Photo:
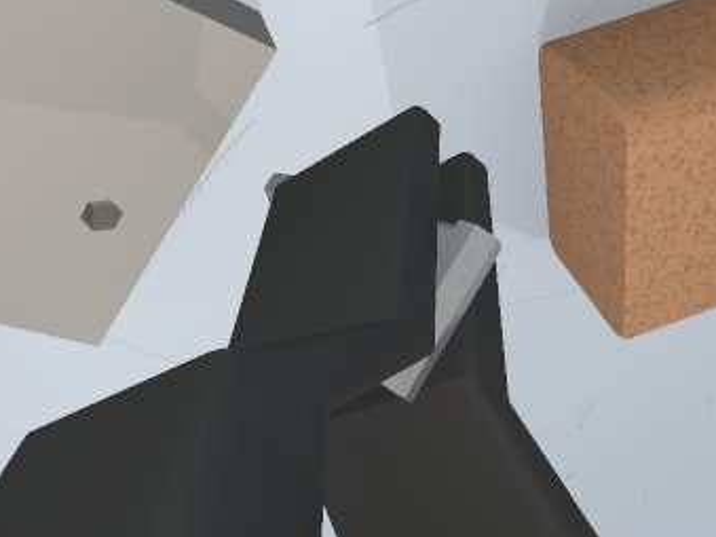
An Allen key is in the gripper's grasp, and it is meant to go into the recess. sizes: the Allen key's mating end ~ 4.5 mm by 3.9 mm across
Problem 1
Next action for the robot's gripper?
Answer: Swing the Allen key's tail end 18° left and 23° to the far side, pivoting on its tip. Roll it 16° counterclockwise, as seen from its tail end. Move the Allen key 22.6 mm left and 1.5 mm to the far side. Then guide it straight in.
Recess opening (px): [101, 215]
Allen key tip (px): [278, 188]
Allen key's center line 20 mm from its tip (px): [360, 217]
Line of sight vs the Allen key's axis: 28°
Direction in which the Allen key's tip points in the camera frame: [-0.49, -0.11, 0.86]
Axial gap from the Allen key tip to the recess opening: 3.0 mm
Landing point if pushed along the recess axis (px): [274, 175]
